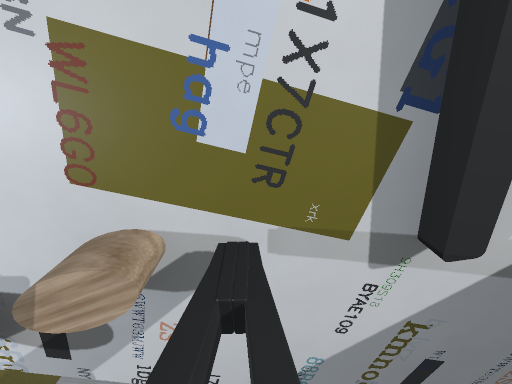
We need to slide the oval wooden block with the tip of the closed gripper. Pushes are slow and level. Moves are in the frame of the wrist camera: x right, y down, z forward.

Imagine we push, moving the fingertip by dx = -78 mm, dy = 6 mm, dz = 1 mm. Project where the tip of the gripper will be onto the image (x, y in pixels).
(119, 263)

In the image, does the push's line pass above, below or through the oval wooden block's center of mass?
Above it

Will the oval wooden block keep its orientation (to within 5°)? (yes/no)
no

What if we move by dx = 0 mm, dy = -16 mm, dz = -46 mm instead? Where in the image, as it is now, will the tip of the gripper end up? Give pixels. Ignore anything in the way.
(228, 253)

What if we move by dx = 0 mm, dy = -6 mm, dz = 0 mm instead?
(238, 246)

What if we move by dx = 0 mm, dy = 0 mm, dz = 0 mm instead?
(239, 256)
